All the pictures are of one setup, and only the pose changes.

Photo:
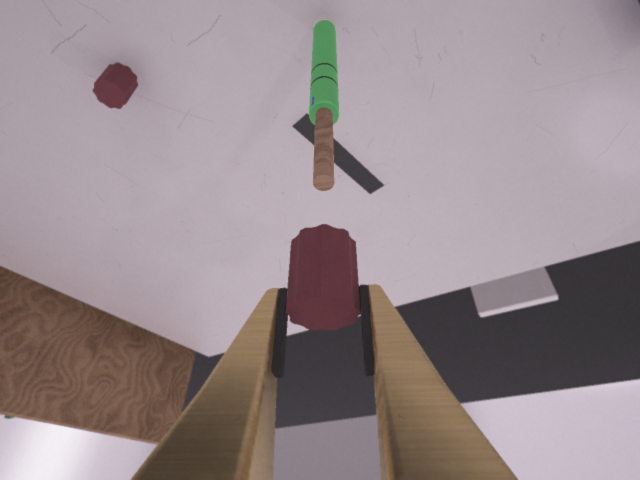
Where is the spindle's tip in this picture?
(323, 183)

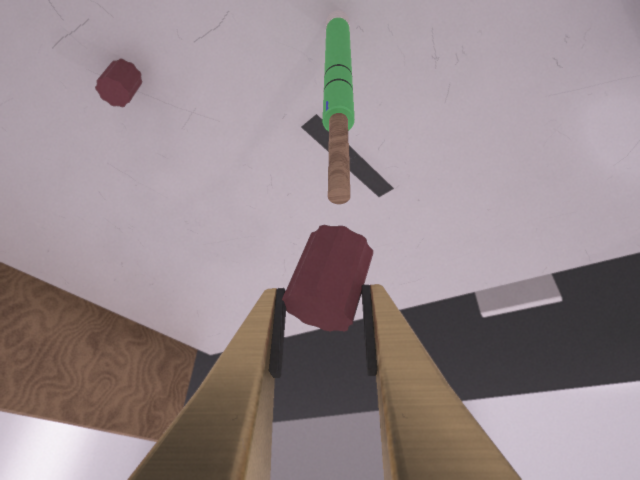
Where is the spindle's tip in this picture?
(339, 196)

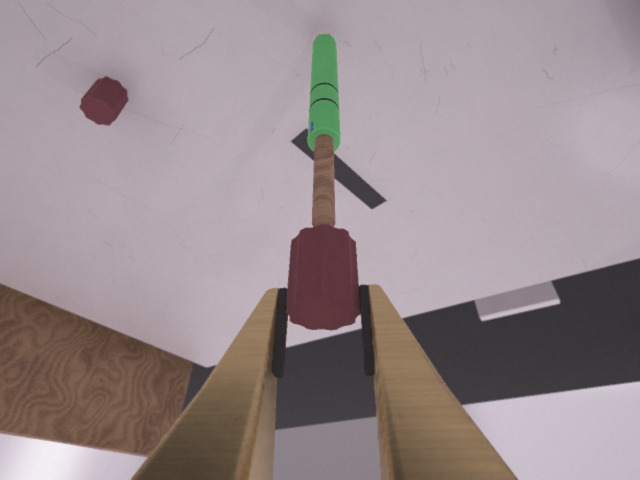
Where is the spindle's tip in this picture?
(323, 223)
